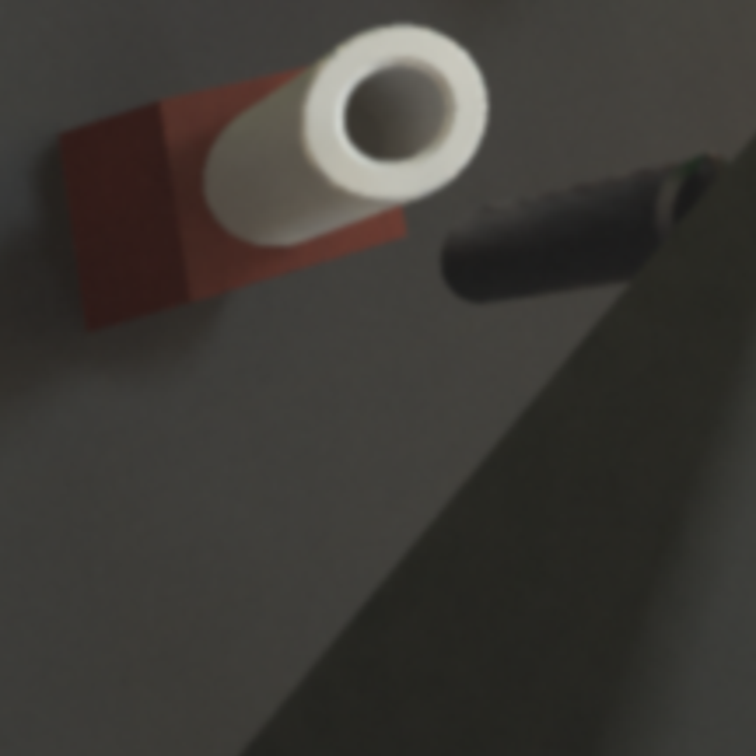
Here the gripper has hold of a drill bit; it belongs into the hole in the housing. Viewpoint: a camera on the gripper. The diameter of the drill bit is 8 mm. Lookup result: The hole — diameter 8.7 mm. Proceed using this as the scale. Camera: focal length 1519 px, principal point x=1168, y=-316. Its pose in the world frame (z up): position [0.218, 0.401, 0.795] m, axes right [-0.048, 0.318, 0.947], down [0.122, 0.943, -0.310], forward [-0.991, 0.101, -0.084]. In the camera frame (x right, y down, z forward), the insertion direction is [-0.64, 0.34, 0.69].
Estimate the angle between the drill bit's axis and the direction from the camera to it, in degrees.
23°

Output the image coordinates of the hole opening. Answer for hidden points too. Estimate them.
x=397, y=112

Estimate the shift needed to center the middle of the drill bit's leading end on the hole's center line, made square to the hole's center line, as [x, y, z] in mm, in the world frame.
[-2.0, -14.3, -2.0]

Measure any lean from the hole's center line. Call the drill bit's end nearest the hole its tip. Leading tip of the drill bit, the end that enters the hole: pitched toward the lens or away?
Toward the lens

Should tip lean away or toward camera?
away

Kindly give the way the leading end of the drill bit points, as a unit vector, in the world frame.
[-0.55, 0.14, -0.82]

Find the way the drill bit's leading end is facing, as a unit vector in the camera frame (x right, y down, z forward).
[-0.71, 0.32, 0.63]

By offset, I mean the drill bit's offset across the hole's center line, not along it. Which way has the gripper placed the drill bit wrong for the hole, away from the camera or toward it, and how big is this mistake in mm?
Away from the camera, 1.7 mm.

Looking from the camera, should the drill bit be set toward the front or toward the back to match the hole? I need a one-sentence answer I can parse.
It should be set toward the front.

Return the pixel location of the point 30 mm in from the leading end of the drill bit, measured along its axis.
x=653, y=222

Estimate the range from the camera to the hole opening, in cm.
15.9 cm

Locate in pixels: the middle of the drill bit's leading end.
x=483, y=255

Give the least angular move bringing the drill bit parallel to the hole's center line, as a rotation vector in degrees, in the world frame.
[3, 4, -1]

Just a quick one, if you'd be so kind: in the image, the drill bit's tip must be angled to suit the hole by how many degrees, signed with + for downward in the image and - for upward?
+2°

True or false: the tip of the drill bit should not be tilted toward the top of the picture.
True

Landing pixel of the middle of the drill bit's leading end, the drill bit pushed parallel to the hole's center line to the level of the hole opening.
x=463, y=260

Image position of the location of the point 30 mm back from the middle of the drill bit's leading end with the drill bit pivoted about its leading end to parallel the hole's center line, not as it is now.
x=616, y=220

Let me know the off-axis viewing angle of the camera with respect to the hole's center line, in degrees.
16°

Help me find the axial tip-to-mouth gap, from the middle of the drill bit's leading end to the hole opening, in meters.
0.0054 m

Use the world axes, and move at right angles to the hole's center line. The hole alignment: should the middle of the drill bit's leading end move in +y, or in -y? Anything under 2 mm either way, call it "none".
-y
